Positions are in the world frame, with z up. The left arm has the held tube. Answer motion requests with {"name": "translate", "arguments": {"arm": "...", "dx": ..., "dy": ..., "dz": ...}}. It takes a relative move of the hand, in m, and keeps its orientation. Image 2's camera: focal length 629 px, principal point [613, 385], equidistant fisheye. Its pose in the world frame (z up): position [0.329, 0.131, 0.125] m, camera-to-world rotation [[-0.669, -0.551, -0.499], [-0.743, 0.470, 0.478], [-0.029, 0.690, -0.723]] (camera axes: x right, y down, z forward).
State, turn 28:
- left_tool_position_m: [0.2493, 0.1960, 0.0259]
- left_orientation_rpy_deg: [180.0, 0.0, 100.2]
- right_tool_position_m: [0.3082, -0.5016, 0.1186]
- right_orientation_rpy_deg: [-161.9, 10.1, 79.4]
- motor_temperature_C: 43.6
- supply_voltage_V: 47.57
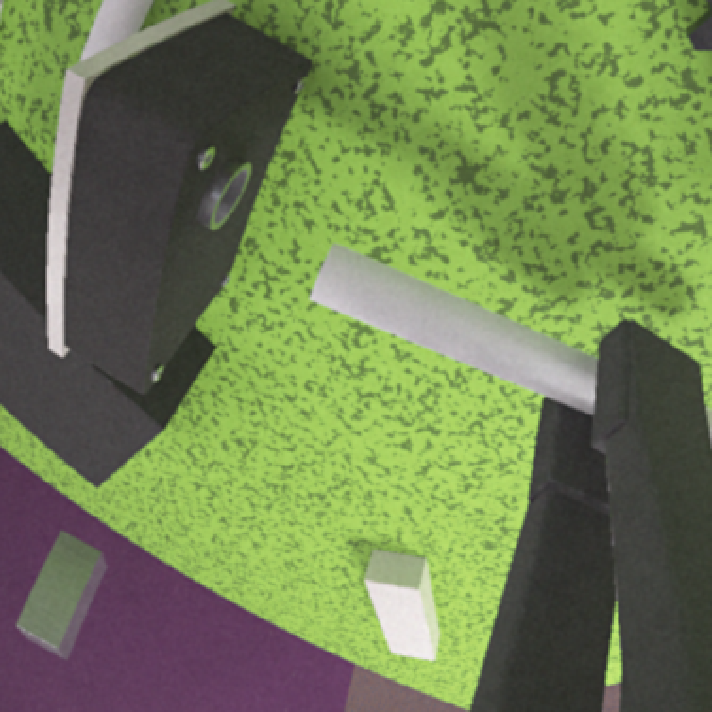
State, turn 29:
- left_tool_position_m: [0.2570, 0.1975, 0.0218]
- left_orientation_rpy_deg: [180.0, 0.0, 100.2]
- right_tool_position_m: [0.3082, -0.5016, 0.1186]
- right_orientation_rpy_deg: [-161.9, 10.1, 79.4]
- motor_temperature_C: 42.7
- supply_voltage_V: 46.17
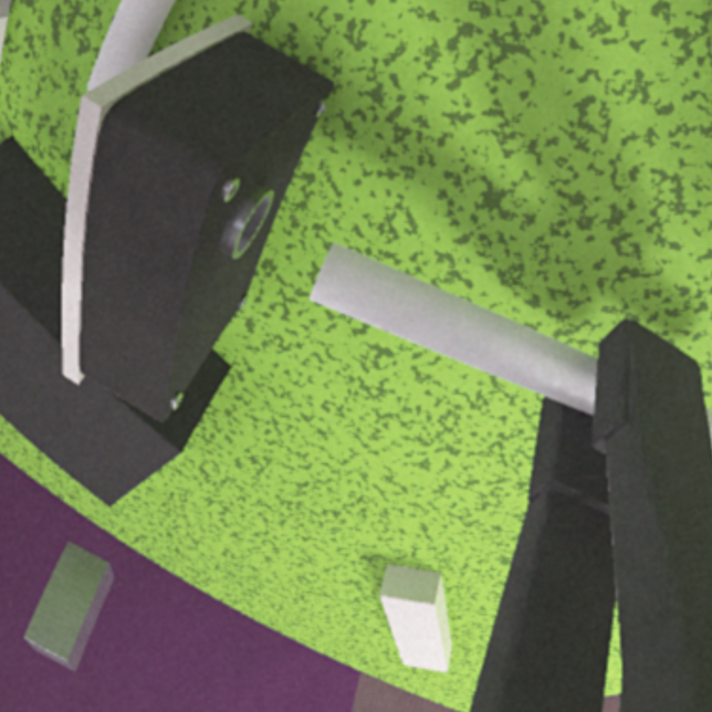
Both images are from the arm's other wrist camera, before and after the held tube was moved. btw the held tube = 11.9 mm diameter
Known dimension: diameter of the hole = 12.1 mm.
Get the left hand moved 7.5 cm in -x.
{"name": "translate", "arguments": {"arm": "left", "dx": -0.0750, "dy": 0.0000, "dz": 0.0000}}
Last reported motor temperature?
42.7 C
